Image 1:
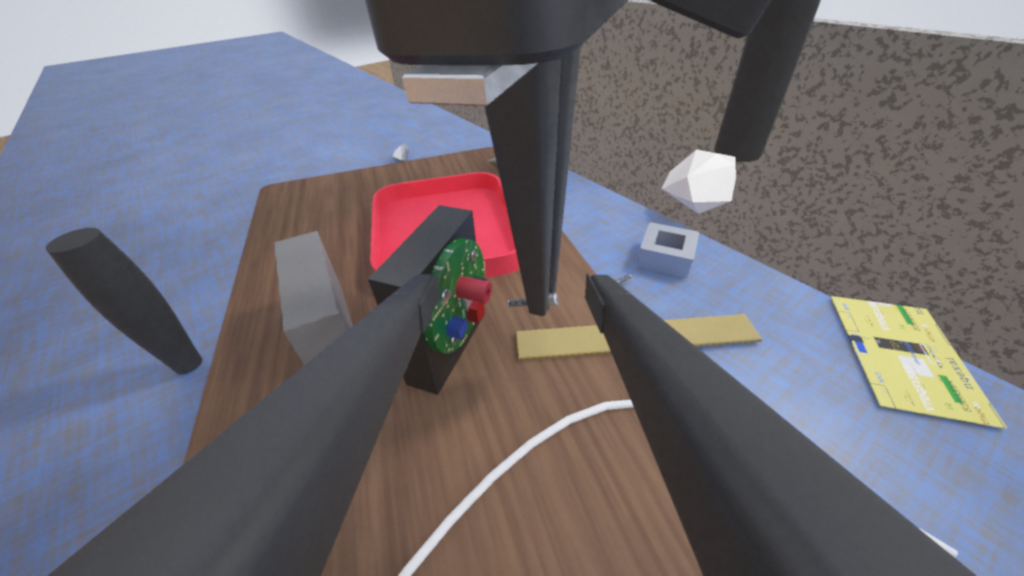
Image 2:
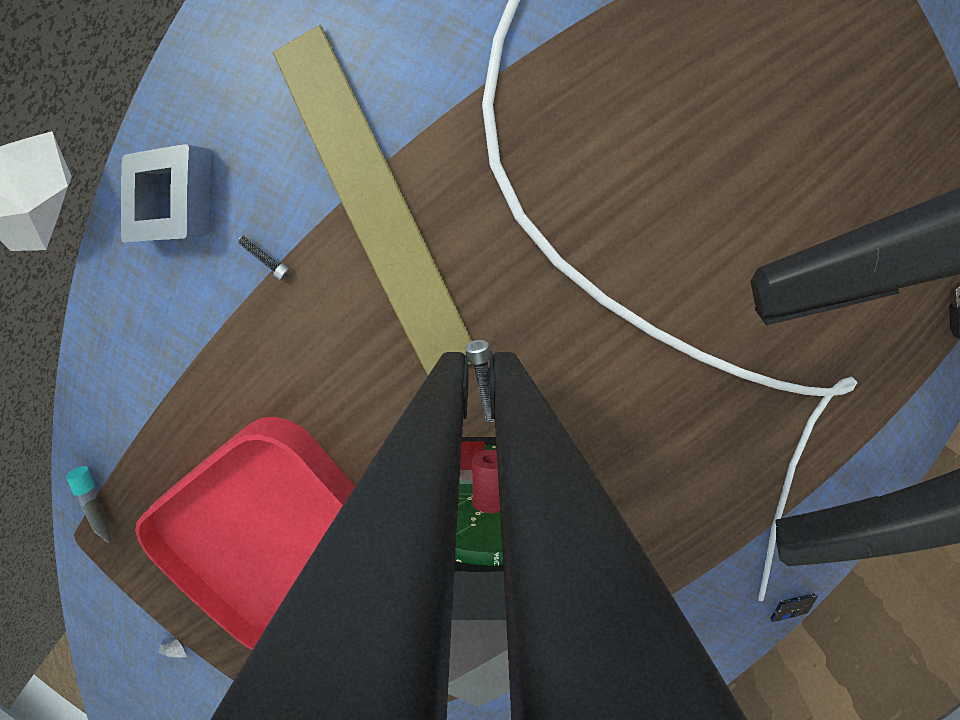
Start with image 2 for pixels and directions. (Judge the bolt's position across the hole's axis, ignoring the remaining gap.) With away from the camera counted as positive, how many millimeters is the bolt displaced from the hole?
4 mm

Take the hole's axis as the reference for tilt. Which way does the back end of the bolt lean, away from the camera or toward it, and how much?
Toward the camera, 15 degrees.

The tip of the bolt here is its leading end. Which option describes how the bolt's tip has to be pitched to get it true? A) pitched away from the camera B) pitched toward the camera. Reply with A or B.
B

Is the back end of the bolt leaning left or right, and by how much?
Left, 10°

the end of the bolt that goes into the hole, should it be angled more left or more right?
left
